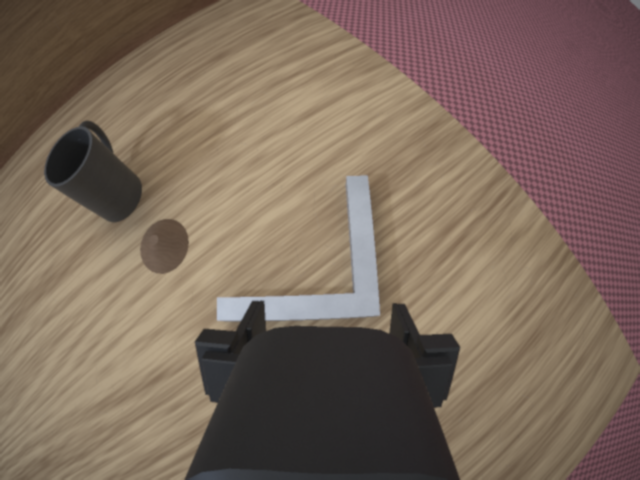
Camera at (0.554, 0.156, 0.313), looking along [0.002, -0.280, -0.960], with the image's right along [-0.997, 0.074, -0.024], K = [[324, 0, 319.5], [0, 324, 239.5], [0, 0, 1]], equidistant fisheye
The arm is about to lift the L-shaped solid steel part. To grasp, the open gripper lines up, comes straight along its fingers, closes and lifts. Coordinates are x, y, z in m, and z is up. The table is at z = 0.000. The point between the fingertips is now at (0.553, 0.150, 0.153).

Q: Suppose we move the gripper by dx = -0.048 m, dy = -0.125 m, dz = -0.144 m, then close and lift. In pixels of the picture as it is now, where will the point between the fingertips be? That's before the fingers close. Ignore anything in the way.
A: (364, 197)

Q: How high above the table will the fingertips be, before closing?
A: 0.009 m

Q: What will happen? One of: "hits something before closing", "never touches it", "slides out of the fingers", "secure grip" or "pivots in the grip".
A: pivots in the grip
